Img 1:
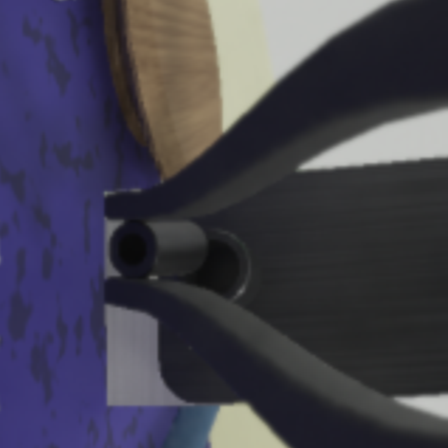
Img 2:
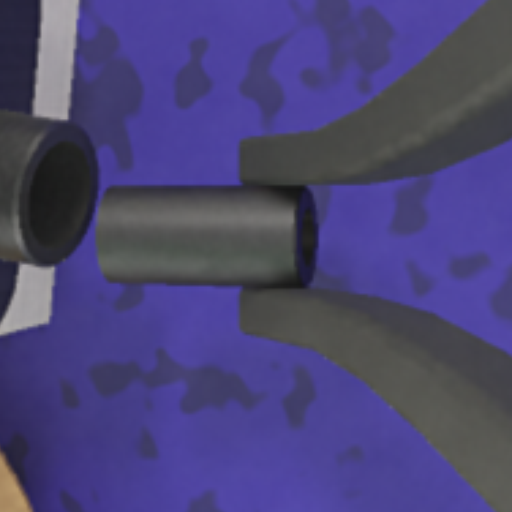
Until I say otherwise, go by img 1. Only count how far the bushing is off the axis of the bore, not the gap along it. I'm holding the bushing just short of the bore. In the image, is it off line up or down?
up
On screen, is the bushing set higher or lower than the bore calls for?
higher
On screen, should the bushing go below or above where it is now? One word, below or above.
below
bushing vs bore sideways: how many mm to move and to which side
4.4 mm, right
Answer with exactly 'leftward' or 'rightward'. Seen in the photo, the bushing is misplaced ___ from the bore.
leftward
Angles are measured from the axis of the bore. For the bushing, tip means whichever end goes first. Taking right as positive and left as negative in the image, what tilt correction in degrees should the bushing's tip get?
-12°
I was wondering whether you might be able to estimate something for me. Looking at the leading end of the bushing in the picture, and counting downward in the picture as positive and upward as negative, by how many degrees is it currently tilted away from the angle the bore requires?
-8°
